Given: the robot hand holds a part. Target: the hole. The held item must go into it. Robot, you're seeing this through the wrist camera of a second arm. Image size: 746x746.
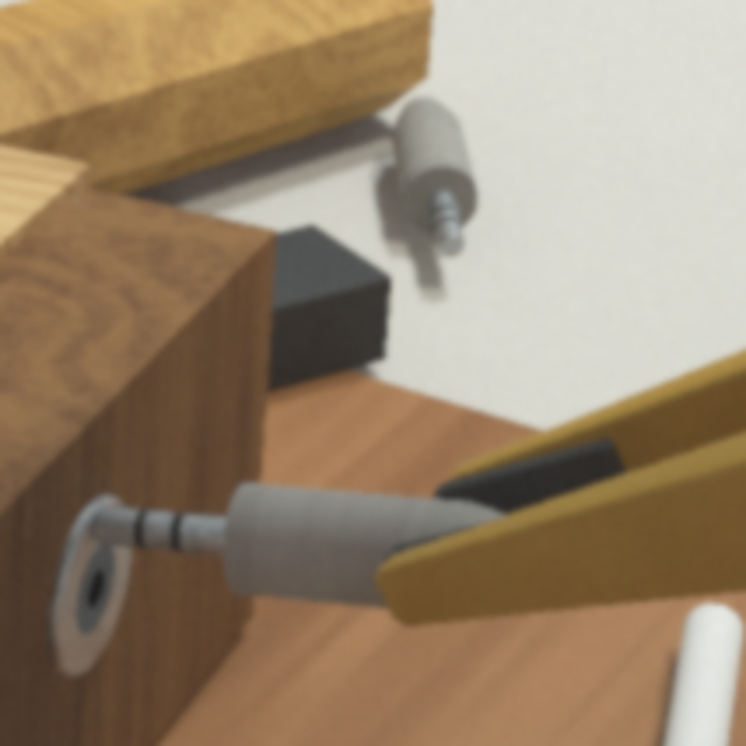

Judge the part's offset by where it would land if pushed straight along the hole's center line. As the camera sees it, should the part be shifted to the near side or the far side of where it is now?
the far side

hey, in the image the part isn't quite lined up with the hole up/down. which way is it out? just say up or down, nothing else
up

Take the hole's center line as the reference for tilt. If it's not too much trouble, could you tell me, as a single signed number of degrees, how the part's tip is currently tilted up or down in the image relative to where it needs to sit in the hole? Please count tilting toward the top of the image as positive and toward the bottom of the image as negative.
-9°

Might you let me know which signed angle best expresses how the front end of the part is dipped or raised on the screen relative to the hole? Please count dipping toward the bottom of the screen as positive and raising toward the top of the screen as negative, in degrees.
+9°

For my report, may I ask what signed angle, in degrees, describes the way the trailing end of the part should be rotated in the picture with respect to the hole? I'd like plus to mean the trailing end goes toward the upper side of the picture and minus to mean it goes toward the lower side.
-9°
